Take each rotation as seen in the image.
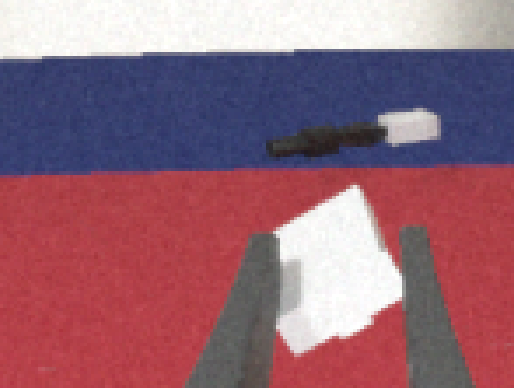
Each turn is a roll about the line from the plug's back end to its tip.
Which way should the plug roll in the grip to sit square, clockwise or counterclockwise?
clockwise
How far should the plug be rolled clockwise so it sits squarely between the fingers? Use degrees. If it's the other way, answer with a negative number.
26.2
